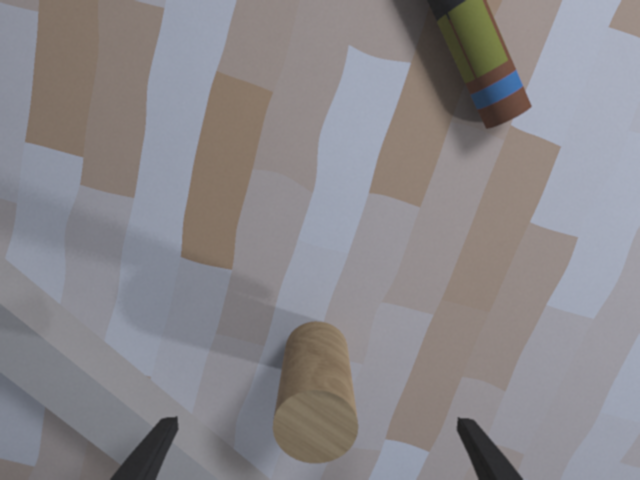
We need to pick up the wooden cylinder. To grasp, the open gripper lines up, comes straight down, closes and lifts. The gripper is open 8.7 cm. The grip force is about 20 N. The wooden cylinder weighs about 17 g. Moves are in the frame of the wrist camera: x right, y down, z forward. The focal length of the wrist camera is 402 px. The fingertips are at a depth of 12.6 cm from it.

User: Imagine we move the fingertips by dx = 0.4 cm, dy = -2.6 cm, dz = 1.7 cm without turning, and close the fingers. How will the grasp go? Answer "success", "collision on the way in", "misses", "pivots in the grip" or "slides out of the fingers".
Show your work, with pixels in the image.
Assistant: Open fingertips: (205, 327) and (450, 328)
Their height above the table: 2.7 cm
Way in: clear.
Between the pads: nothing. They close 0.8 cm to the side of it.
Answer: misses
